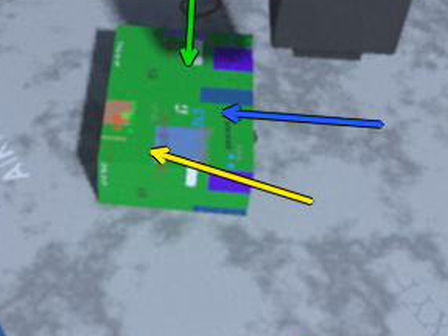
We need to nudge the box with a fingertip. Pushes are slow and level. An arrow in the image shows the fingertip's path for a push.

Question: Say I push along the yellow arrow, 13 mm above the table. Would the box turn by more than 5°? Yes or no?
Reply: Yes
